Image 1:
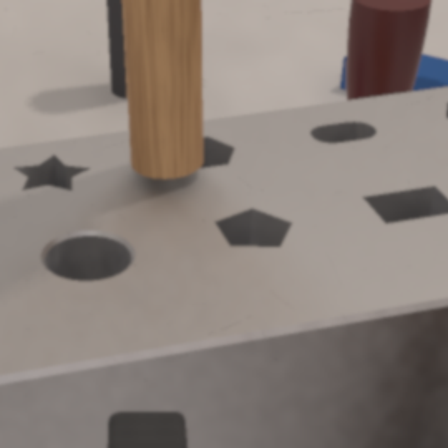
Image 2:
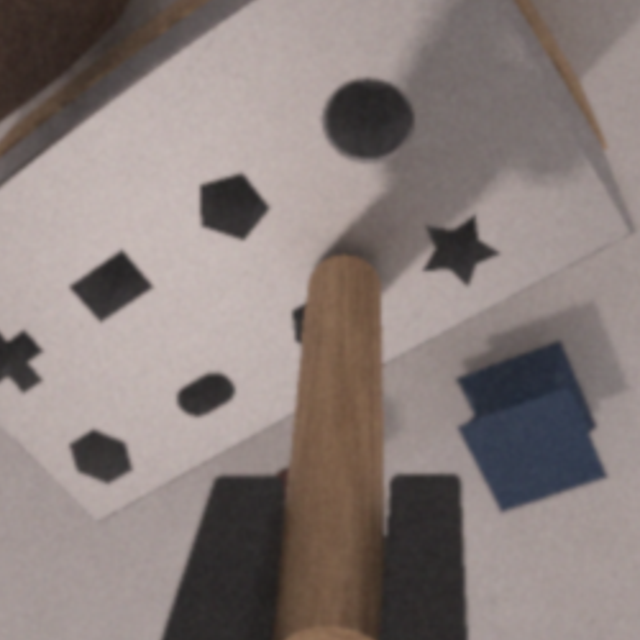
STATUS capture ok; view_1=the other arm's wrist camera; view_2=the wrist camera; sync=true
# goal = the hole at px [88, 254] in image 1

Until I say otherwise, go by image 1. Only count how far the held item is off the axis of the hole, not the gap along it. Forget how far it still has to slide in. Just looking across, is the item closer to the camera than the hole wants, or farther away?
farther away
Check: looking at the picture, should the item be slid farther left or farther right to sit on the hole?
Farther left
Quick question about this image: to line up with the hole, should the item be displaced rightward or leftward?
It should be displaced leftward.
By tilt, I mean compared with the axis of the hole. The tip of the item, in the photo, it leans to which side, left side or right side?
right
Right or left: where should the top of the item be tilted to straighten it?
right
